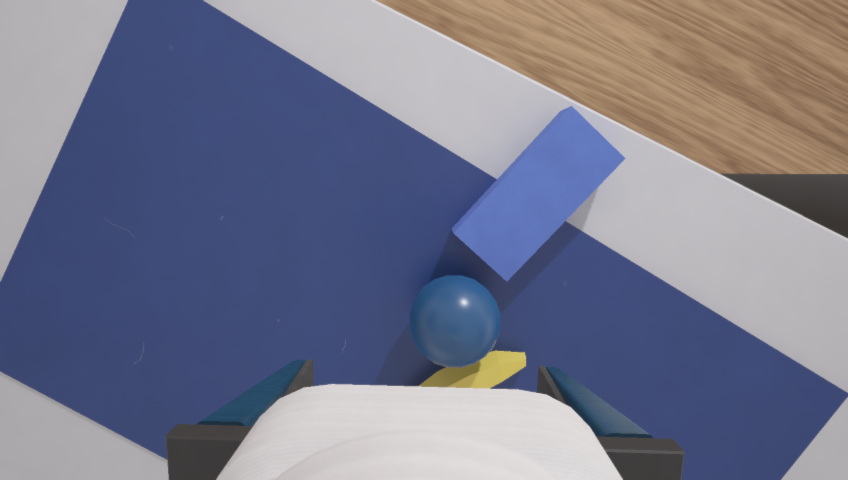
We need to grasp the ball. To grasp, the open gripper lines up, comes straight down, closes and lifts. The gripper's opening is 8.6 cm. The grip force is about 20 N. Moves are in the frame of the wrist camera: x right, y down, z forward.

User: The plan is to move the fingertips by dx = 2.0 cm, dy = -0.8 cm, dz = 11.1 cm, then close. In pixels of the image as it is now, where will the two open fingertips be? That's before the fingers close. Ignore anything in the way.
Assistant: (388, 308) and (523, 311)

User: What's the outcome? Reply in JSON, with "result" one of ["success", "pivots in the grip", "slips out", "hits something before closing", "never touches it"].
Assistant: {"result": "success"}

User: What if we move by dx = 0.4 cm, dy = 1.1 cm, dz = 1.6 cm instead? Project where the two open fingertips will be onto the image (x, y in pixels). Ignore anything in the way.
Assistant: (332, 386) and (536, 392)

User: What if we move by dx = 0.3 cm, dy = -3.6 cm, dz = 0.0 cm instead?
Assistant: (321, 278) and (544, 284)
